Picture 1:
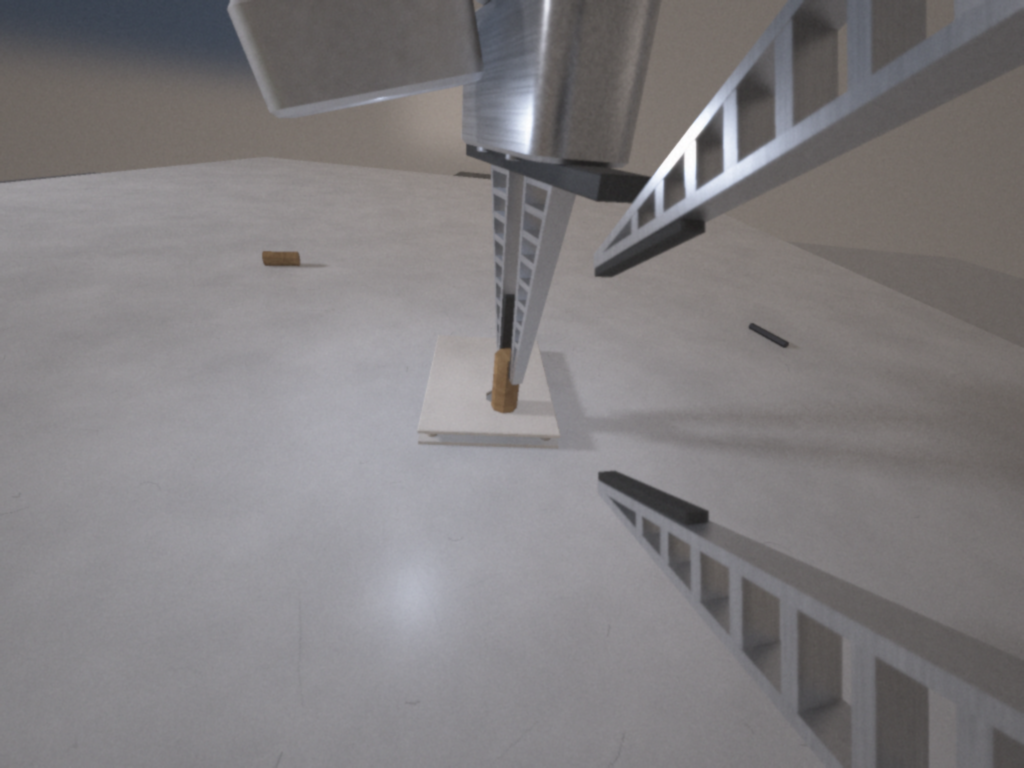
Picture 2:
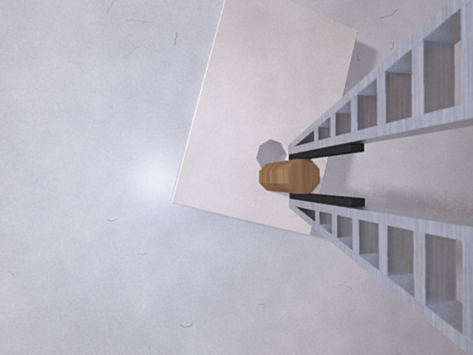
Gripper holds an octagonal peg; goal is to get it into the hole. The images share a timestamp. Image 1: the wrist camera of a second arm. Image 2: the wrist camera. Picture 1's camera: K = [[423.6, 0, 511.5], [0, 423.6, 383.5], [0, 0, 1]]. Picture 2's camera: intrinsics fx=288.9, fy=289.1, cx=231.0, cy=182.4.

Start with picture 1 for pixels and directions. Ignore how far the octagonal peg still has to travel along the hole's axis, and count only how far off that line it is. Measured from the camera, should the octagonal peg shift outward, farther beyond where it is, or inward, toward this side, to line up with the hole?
Outward
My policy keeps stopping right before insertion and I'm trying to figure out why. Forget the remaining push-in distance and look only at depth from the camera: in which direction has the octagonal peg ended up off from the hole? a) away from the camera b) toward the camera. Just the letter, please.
b
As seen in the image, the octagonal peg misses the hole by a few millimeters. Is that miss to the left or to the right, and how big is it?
To the right, 2.4 mm
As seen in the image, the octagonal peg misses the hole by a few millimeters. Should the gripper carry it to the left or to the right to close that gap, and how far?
To the left, 2.4 mm
